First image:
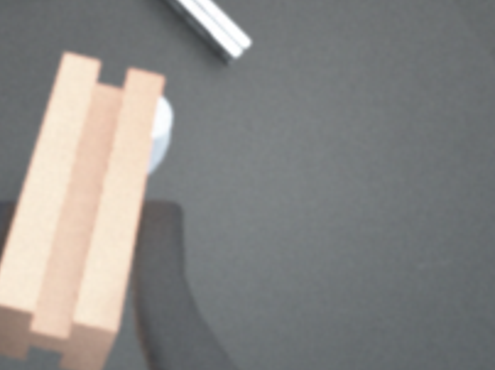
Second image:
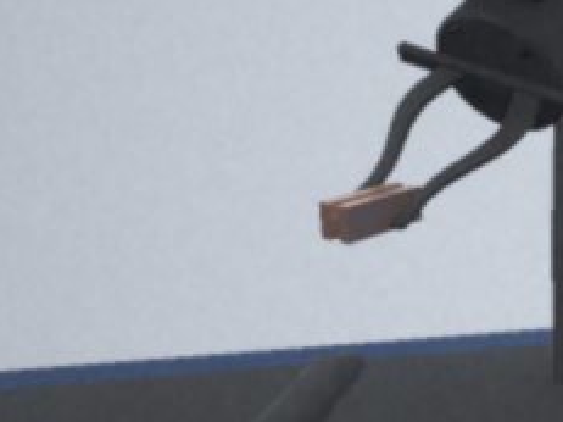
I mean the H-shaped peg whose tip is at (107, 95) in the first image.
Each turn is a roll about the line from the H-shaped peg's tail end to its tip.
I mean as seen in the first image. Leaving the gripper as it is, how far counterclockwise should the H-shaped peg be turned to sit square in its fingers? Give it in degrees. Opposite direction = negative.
13
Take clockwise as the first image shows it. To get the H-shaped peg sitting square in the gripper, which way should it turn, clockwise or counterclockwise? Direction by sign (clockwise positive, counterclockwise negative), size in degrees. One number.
-13
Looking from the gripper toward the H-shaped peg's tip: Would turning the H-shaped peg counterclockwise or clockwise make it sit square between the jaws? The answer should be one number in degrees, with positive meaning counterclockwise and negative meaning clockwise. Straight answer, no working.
13
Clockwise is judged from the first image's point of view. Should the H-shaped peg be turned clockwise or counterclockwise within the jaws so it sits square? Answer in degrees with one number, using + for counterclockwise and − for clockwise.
13
